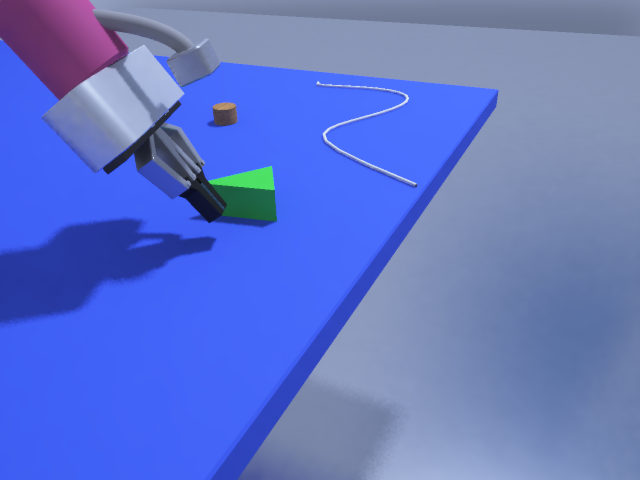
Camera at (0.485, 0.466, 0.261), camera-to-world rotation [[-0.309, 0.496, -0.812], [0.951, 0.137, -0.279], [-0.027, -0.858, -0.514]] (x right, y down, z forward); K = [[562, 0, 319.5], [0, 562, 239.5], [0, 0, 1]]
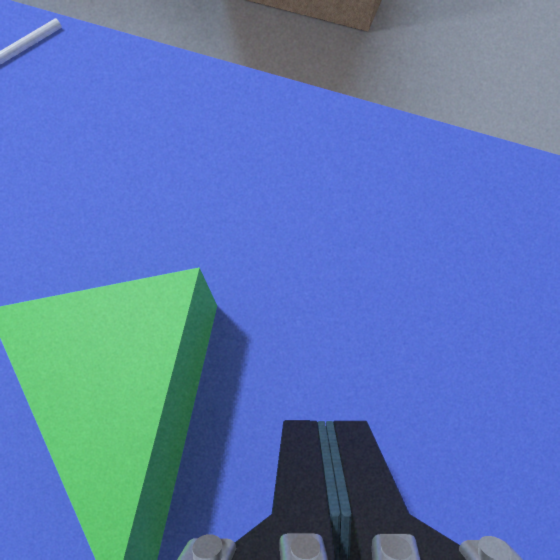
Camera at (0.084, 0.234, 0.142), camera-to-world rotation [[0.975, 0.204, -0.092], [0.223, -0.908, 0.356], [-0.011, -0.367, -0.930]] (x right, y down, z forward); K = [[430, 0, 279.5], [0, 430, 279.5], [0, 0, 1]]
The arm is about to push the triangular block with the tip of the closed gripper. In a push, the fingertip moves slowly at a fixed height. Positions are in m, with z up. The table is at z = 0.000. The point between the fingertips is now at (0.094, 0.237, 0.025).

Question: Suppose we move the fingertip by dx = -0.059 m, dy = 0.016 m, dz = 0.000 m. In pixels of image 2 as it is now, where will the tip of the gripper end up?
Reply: (126, 337)

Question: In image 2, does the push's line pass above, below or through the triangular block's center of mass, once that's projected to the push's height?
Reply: Above it

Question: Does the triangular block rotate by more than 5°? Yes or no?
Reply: Yes
